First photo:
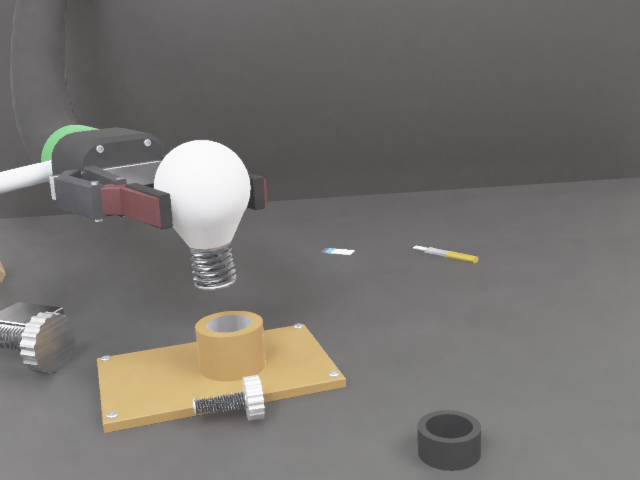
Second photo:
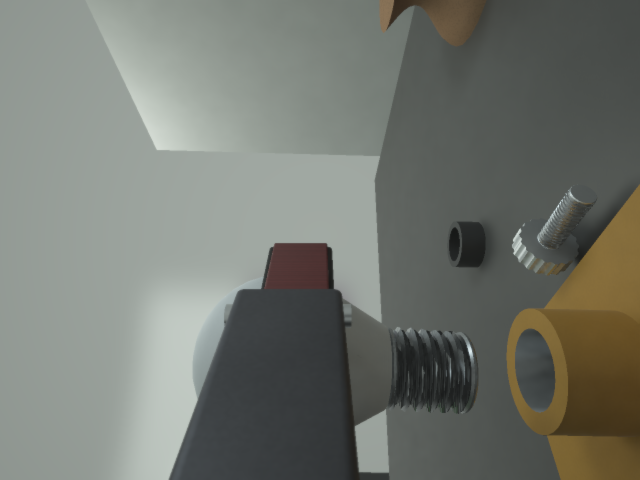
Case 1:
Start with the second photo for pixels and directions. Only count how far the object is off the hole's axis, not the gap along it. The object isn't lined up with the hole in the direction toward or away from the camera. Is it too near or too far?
Too near

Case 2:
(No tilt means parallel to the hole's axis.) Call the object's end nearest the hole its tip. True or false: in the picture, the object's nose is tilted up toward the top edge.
False

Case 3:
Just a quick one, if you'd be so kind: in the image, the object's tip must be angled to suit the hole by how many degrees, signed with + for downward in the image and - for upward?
-2°

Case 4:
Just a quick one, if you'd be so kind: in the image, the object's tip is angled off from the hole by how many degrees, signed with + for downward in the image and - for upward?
+2°

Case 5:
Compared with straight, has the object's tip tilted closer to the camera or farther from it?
Farther from the camera.

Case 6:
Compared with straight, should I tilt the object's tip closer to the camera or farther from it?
Closer to the camera.

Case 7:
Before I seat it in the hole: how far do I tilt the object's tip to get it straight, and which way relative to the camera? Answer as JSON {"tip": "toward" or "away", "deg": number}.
{"tip": "toward", "deg": 2}

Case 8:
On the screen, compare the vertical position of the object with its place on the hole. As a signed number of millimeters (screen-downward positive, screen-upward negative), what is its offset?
+1 mm
